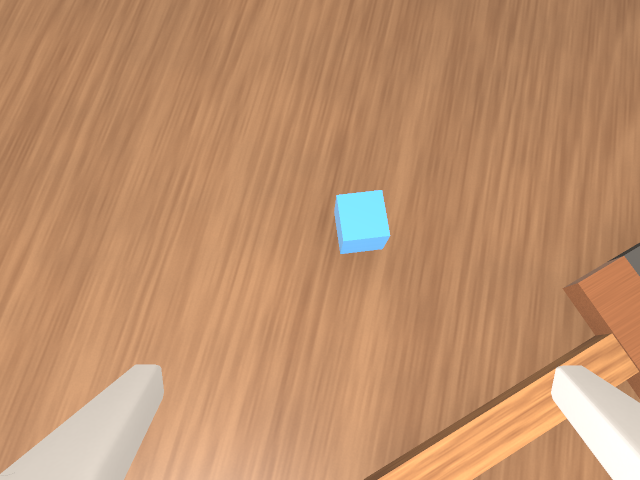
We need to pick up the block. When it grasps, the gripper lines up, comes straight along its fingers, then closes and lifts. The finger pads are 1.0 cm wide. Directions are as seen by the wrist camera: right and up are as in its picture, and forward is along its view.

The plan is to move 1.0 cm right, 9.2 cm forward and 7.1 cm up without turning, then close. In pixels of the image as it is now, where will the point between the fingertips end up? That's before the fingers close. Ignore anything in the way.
[365, 153]

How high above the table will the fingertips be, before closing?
2.8 cm

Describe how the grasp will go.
The fingers miss it, and close on air.

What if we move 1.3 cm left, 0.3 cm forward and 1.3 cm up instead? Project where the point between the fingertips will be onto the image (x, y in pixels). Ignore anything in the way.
[305, 321]

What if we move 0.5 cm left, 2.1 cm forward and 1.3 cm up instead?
[334, 309]

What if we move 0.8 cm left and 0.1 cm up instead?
[327, 375]

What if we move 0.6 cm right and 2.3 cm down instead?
[386, 479]
